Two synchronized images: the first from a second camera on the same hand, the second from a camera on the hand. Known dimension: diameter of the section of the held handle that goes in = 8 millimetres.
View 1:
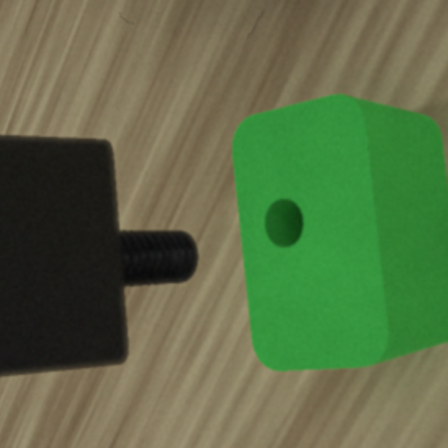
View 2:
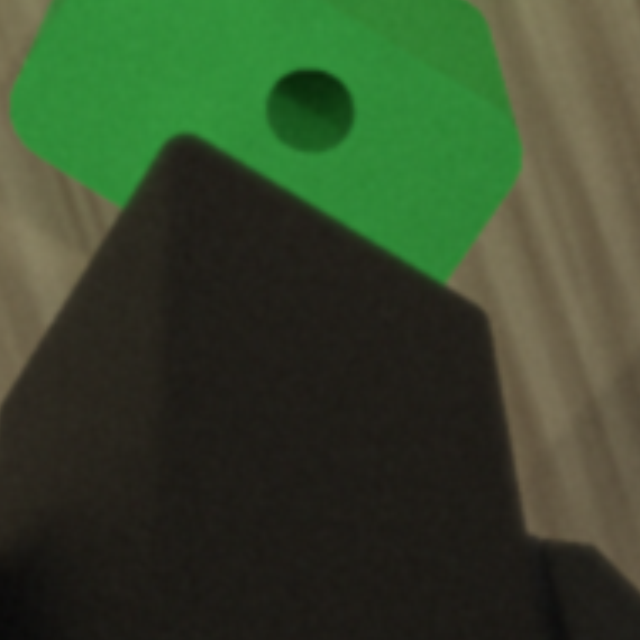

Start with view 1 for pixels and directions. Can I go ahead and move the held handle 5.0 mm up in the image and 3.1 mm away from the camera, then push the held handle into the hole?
No. Swing the held handle's back end 4 degrees towards the camera, pivoting on its leading end. Then make that move, and guide it straight in.
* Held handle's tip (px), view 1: (181, 256)
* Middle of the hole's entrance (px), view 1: (283, 223)
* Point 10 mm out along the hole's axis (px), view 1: (245, 223)
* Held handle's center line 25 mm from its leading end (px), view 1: (9, 262)
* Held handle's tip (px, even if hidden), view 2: (238, 245)
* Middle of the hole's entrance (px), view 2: (310, 110)
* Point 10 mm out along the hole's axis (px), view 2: (309, 157)
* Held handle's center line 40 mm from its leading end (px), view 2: (244, 570)
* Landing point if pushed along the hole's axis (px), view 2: (251, 104)
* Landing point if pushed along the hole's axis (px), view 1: (298, 250)
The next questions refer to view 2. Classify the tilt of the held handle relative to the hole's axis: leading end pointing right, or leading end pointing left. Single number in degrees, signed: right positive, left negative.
-3
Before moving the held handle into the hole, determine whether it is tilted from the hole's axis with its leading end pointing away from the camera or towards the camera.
Away
